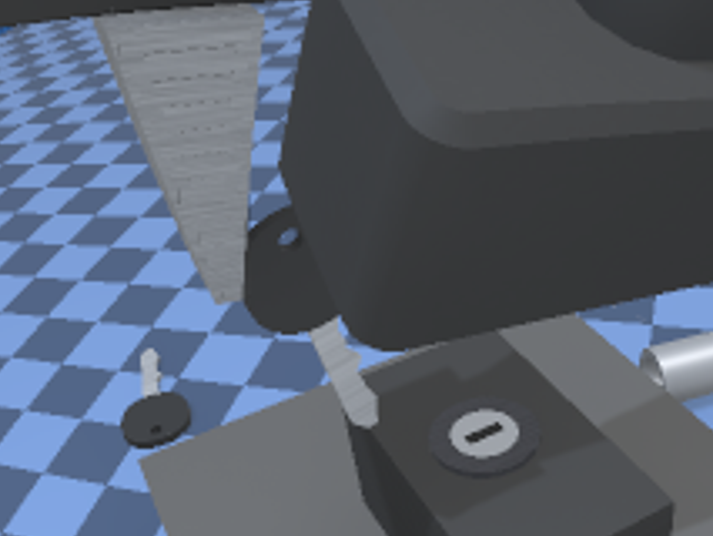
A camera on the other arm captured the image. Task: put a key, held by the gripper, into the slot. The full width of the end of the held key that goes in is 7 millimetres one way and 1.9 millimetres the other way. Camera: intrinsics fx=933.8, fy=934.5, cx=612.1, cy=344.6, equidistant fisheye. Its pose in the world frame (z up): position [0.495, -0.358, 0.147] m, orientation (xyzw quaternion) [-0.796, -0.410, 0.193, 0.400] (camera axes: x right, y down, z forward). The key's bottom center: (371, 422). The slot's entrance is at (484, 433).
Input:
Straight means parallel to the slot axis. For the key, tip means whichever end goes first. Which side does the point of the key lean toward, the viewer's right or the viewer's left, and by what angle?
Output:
The viewer's right, 10°
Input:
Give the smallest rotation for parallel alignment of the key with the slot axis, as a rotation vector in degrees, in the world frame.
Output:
[-11, 0, 0]
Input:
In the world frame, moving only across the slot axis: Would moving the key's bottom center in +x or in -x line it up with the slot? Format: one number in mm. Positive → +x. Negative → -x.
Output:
+11.9
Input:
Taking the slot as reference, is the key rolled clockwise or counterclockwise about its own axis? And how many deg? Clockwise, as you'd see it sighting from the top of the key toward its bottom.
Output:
Unclear from this view: somewhere between 20° clockwise and 12° counterclockwise. I'd look again from closer, or from another side.
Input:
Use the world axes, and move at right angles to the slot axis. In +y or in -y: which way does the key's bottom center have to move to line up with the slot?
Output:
+y
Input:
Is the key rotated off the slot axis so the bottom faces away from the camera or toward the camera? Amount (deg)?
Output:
away, 4°
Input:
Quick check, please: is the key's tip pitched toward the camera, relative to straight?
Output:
No
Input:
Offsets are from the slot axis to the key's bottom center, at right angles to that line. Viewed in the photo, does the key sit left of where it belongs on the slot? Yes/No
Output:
Yes
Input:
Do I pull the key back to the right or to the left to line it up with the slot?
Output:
right
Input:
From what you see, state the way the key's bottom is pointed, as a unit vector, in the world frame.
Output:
[0.01, 0.19, -0.98]
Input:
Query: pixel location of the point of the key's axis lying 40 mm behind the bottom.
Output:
(297, 257)
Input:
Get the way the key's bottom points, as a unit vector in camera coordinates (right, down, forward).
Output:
[0.14, 0.72, 0.68]
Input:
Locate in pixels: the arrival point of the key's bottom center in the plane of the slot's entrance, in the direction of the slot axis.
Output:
(373, 433)
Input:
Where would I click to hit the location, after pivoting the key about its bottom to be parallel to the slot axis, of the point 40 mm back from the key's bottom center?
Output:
(339, 240)
